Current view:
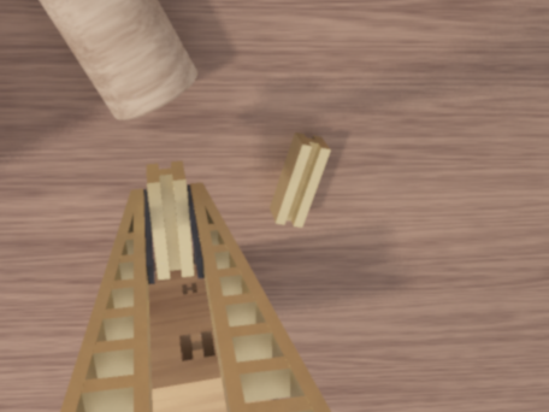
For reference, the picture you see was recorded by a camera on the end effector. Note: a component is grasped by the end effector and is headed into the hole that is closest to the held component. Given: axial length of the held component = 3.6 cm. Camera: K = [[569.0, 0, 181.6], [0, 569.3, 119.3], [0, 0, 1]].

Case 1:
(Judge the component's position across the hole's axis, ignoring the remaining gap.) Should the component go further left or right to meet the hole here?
right
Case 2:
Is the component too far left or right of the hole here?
left
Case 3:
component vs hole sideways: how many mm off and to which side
2 mm, left
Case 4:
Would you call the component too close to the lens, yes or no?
No
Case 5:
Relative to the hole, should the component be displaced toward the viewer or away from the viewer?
Toward the viewer
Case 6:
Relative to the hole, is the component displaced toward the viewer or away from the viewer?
Away from the viewer
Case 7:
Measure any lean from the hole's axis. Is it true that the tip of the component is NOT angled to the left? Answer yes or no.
no
